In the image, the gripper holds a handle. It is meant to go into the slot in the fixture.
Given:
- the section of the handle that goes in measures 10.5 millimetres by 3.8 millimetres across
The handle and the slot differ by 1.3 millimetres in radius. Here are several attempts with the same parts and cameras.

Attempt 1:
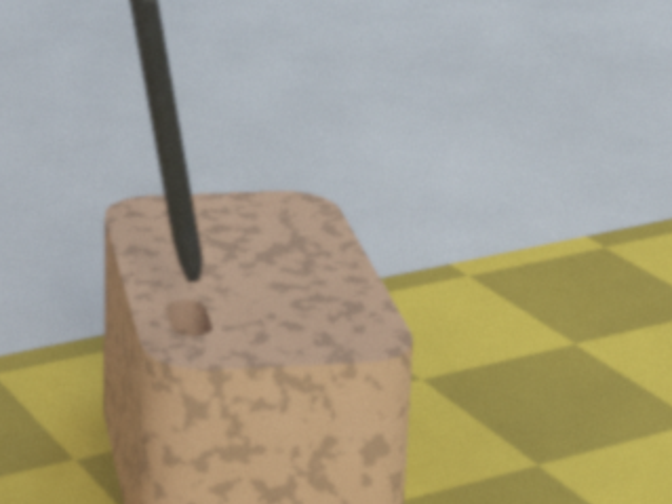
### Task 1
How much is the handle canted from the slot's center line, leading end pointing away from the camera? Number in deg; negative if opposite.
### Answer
9
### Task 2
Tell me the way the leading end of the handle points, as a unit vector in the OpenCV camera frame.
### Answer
[0.16, 0.88, 0.44]

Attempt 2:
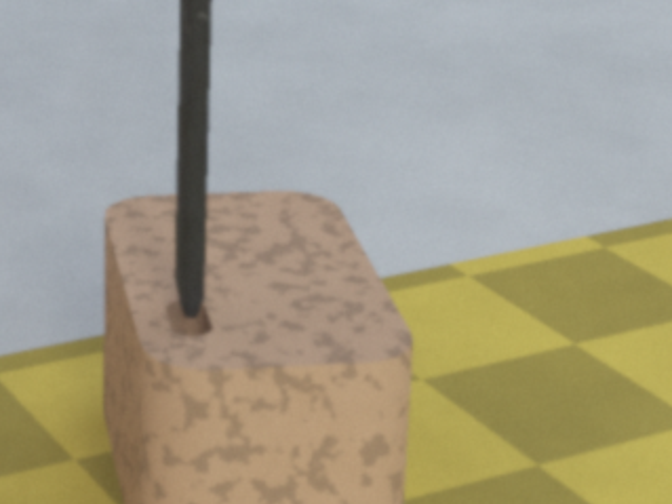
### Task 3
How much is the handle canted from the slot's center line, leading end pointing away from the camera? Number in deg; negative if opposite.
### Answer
0
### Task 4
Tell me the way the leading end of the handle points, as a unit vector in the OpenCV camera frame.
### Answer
[-0.01, 0.95, 0.31]

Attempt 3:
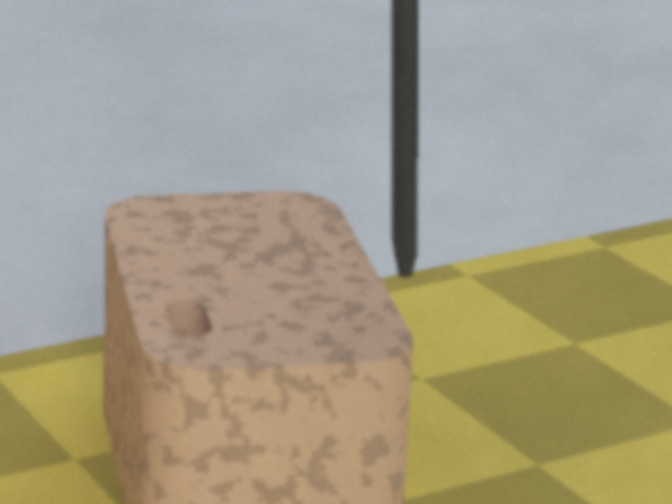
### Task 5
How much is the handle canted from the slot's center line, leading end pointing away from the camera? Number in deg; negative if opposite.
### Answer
-2
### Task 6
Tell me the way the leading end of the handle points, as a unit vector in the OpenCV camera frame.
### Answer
[0.03, 0.96, 0.27]

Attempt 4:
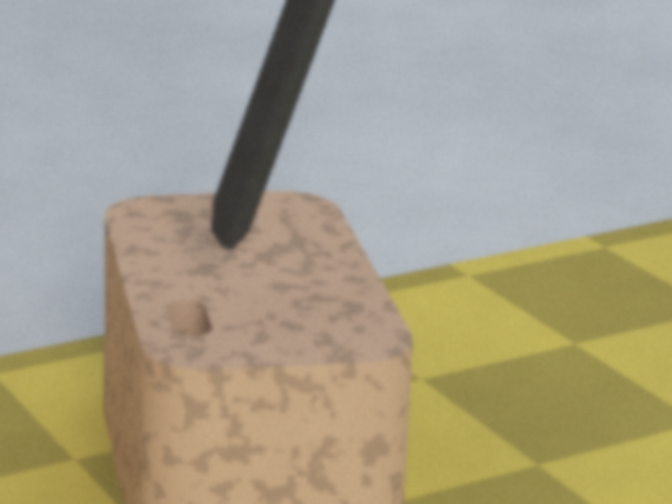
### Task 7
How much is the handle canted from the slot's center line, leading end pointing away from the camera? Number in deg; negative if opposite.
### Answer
2
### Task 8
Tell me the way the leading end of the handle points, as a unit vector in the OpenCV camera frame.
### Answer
[-0.30, 0.89, 0.33]

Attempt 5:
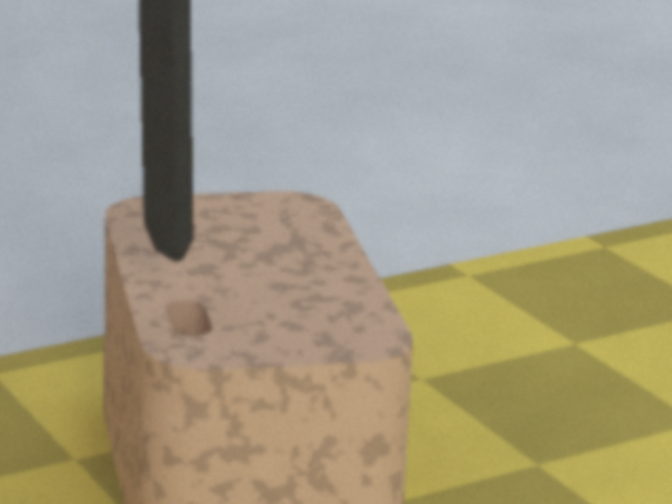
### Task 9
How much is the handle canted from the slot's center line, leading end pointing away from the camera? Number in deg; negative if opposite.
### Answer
6
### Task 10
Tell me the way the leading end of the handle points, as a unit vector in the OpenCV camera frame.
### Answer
[0.02, 0.92, 0.40]

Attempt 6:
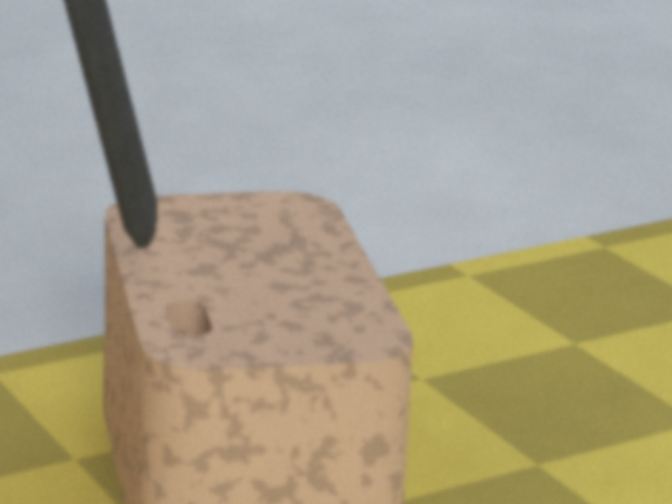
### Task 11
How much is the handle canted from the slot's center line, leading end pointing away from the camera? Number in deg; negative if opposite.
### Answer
4
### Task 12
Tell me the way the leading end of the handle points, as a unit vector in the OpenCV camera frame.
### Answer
[0.23, 0.91, 0.36]

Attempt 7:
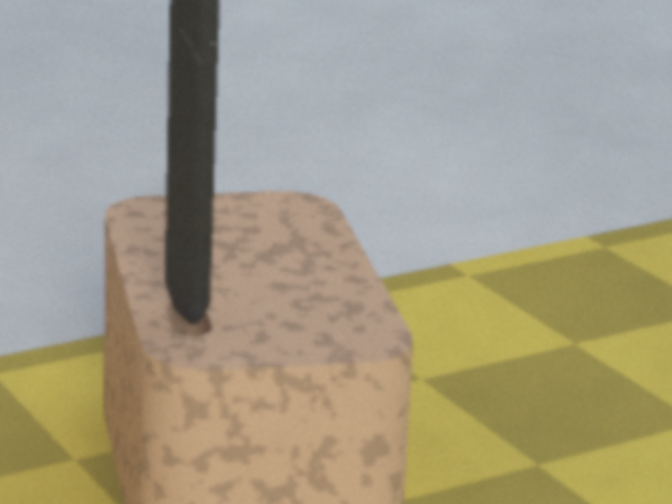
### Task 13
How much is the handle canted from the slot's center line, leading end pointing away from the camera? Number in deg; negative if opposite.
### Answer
9
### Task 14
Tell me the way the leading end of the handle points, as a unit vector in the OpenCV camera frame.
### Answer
[-0.01, 0.89, 0.45]
